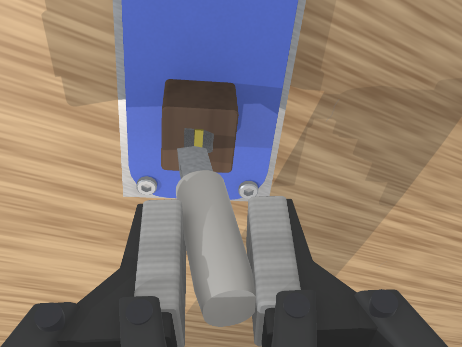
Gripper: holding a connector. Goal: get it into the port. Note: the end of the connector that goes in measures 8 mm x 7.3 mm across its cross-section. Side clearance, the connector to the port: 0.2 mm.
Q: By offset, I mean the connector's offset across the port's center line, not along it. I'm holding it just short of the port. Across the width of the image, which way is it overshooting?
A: To the left.

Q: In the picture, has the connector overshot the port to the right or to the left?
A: It has overshot to the left.

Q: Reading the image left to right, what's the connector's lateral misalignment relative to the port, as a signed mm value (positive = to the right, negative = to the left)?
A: -1.5 mm

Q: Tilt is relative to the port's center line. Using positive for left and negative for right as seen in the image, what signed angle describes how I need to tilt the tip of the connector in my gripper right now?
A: -9°

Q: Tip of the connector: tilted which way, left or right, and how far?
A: 9° to the left

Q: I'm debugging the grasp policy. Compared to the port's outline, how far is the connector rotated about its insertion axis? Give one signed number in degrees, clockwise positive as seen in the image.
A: -6°

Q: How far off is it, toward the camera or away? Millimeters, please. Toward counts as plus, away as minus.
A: -1.0 mm
